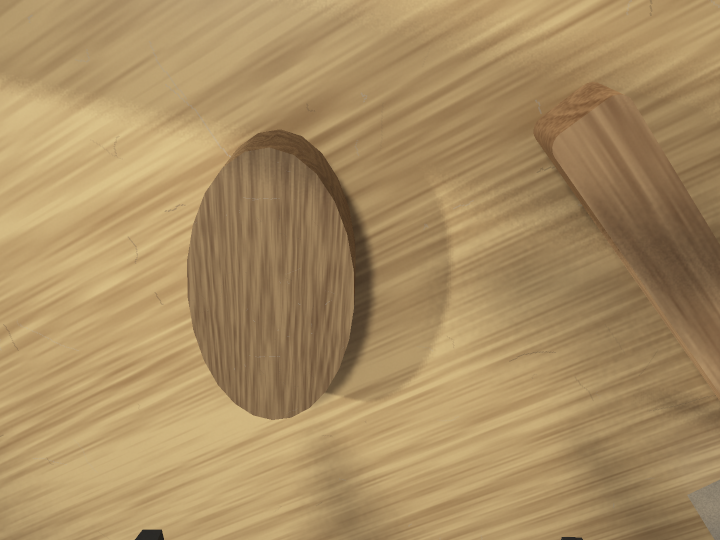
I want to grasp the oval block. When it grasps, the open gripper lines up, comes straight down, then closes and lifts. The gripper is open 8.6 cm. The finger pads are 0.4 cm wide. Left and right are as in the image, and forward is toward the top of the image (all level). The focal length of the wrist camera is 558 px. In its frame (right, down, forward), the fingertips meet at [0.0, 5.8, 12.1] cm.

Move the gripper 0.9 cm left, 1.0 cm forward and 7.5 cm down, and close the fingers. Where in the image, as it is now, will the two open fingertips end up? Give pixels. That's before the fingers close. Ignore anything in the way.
[206, 313] and [469, 317]

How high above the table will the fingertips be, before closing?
2.4 cm

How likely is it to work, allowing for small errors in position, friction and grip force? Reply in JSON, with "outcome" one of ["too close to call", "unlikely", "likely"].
{"outcome": "unlikely"}

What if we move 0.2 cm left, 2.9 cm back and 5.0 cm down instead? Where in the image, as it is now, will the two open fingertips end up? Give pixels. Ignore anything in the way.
[224, 458] and [492, 463]

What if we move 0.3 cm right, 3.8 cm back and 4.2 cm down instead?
[237, 499] and [510, 504]
